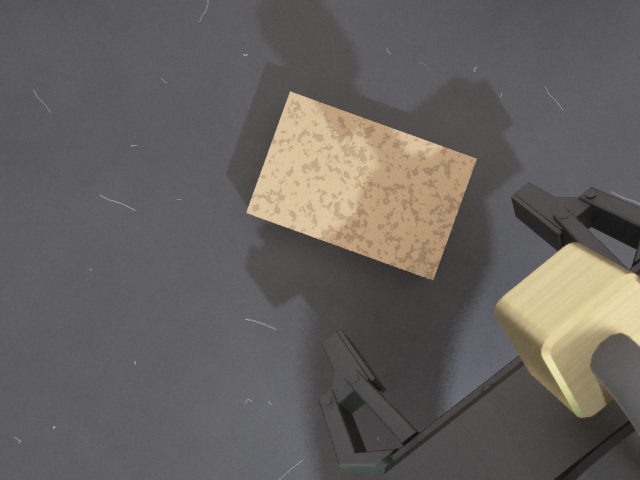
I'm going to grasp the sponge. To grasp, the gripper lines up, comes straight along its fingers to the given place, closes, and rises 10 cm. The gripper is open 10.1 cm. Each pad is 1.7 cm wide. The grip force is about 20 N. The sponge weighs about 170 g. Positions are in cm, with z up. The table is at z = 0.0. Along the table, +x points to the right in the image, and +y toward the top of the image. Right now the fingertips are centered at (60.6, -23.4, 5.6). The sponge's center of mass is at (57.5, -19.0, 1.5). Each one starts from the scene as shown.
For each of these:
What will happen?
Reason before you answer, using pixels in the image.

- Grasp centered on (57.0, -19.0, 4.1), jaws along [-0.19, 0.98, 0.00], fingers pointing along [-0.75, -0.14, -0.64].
Open fingertips: (334, 85) and (371, 280)
Their height above the table: 4.1 cm
Way in: clear.
Between the pads: nothing. They close 0.6 cm to the side of it.
Answer: The fingers miss it, and close on air.

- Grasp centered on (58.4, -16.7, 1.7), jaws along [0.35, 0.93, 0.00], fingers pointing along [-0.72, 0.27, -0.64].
Open fingertips: (344, 231) and (409, 60)
Their height above the table: 1.7 cm
Way in: a finger hits the sponge at (387, 263).
Answer: A finger hits the sponge on the way in.
